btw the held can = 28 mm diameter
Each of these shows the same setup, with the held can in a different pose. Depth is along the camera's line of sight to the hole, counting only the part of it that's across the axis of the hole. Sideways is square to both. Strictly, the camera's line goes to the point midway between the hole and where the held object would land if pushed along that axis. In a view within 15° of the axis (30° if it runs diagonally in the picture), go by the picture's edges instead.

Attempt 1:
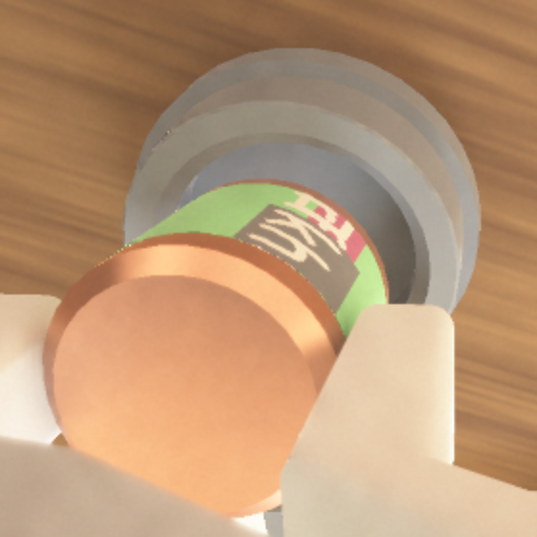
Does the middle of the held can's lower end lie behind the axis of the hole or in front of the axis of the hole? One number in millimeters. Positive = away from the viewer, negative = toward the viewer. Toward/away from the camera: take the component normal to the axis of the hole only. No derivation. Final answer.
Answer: 1

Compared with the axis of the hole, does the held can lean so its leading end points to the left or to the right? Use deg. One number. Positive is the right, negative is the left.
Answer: 6

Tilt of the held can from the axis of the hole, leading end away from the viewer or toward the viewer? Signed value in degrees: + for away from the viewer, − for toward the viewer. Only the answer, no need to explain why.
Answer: 10
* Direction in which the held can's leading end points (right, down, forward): [0.04, -0.34, 0.94]
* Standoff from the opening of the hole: 5 mm

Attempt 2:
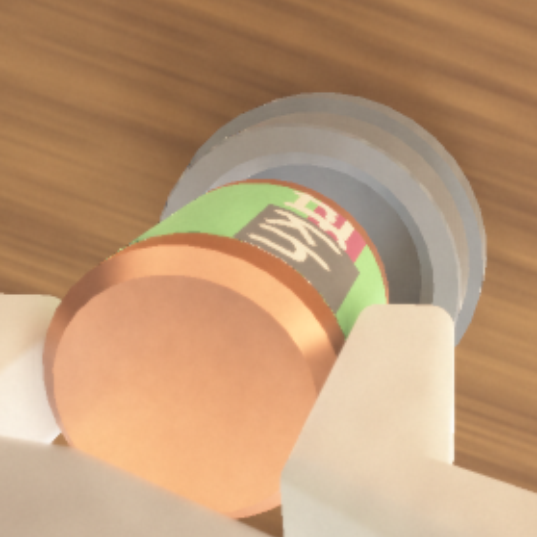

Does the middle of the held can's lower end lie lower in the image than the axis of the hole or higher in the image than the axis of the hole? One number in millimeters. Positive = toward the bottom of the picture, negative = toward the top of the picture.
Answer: -3

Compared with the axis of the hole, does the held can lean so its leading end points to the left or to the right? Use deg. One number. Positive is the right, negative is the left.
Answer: -2

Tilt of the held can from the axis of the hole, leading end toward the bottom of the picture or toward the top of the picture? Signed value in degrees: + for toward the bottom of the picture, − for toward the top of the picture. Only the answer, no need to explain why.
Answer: 0
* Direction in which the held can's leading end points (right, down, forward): [0.04, -0.34, 0.94]
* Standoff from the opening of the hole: 12 mm

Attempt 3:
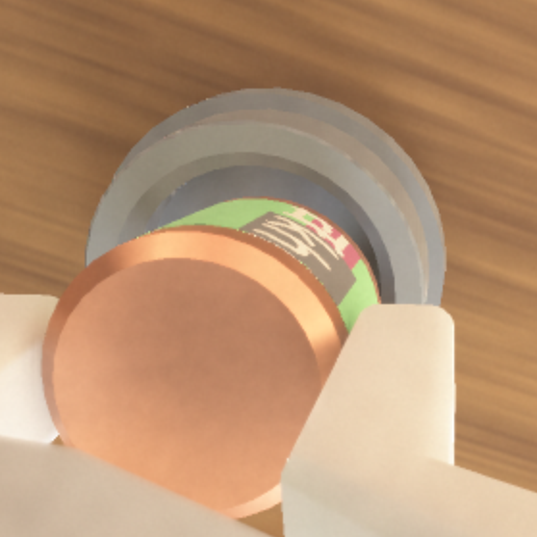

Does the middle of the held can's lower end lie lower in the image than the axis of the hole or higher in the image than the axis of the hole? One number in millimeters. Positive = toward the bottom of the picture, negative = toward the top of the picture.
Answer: 1

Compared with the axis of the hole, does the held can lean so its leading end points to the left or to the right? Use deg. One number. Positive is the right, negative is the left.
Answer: 0

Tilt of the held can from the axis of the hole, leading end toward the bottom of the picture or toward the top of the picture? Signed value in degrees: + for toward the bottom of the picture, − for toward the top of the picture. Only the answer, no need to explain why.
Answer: 7
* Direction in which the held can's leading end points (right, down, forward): [-0.01, -0.22, 0.98]
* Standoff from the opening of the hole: 3 mm

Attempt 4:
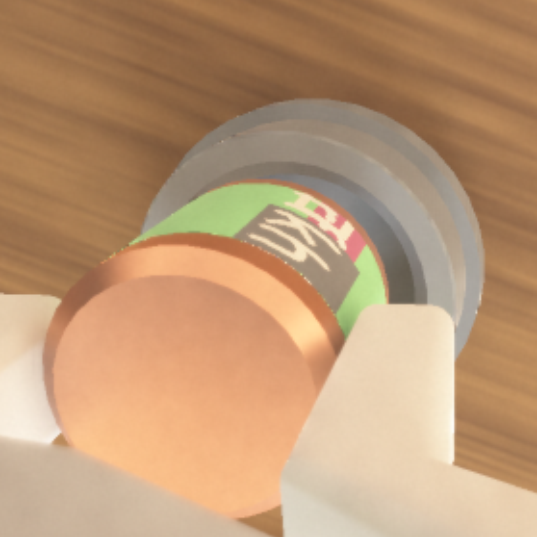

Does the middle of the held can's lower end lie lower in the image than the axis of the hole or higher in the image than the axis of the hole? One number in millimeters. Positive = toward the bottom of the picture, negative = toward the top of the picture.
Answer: -3

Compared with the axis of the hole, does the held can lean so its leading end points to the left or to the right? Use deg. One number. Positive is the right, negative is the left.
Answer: -3

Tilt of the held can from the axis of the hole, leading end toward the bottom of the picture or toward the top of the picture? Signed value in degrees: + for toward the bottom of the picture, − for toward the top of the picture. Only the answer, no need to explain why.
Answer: 0
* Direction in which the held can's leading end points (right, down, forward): [0.04, -0.34, 0.94]
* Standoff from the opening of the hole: 6 mm

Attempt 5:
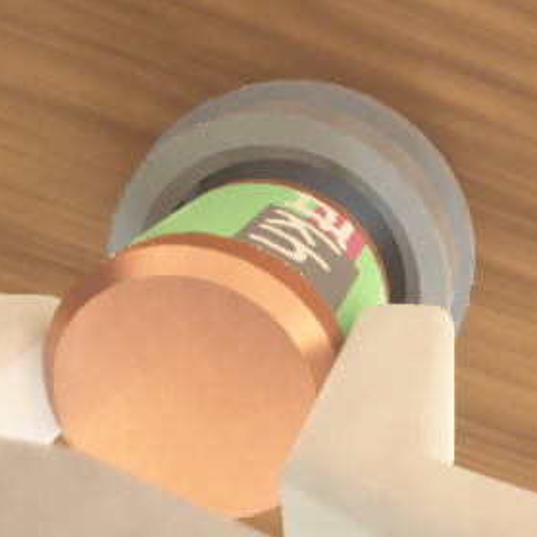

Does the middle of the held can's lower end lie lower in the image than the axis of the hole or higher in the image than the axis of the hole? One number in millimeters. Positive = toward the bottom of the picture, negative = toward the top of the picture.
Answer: 0

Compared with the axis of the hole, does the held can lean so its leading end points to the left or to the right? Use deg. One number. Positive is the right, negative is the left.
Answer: 0

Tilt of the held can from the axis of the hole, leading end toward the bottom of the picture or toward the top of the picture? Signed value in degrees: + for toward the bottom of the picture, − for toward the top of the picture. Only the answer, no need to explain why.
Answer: 0
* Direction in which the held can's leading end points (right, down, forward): [0.04, -0.34, 0.94]
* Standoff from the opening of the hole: 0 mm
